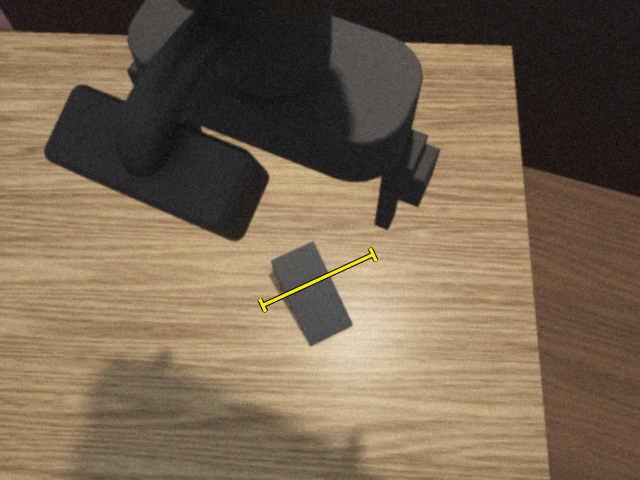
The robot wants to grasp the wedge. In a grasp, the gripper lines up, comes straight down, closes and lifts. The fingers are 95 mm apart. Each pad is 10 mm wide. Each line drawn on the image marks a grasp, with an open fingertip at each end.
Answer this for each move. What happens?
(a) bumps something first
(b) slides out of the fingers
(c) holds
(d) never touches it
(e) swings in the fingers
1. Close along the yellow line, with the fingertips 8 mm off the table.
c
